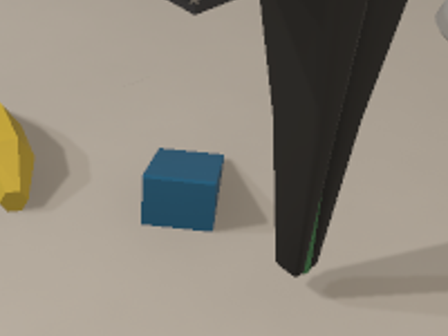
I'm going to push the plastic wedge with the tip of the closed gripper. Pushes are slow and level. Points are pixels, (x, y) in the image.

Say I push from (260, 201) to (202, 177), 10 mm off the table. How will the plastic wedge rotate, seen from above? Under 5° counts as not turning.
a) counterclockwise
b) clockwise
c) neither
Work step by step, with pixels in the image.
In the image, it goes mostly left.
The center of mass is at (183, 184).
The push's line passes above the center of mass.
Pushing left, above the center of mass, turns it counterclockwise.
Answer: a
